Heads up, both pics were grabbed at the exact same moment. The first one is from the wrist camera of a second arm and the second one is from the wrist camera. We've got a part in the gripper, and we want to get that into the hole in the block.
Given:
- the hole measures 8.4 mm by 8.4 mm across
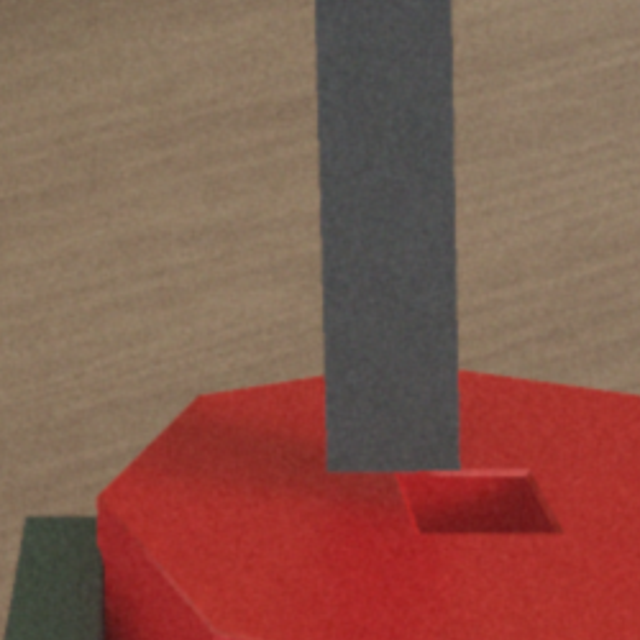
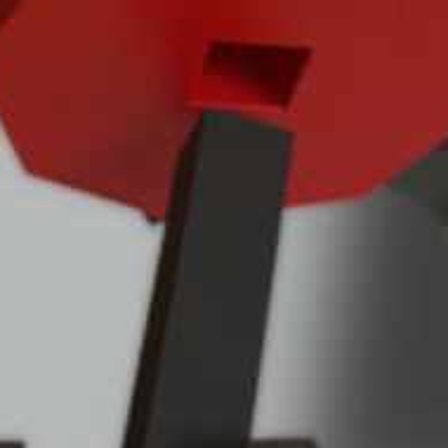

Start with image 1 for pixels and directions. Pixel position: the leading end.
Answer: [391, 456]
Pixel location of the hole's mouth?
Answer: [475, 500]
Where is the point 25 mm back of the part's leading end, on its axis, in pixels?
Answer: [382, 58]
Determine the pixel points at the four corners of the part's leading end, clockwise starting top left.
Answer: [328, 443], [451, 442], [460, 471], [326, 472]
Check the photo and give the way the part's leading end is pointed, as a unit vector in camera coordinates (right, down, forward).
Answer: [0.04, 0.99, 0.10]
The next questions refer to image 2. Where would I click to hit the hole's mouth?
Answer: [247, 78]
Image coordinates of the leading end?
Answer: [235, 142]
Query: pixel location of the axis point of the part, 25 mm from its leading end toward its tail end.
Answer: [193, 389]
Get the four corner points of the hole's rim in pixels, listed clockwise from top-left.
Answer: [210, 43], [308, 50], [282, 110], [189, 103]
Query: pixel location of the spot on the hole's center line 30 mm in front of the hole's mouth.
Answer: [281, 386]
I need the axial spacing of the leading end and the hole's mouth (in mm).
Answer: 3.0 mm
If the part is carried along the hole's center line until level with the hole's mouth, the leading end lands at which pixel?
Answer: [232, 115]
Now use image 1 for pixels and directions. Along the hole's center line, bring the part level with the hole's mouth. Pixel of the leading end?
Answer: [389, 499]
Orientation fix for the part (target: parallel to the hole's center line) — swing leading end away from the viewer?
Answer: yes
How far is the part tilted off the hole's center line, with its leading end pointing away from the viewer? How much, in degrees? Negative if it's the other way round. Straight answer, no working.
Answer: -11
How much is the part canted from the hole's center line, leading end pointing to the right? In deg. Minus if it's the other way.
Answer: +4
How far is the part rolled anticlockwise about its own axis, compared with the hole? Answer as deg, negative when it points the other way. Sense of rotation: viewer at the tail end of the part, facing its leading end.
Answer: -7
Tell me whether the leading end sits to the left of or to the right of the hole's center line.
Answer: left
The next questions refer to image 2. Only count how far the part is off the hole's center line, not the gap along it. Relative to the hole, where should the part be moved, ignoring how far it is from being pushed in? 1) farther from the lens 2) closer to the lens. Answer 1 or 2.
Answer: 2
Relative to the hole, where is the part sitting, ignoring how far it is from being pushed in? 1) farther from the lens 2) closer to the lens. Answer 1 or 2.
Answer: 1
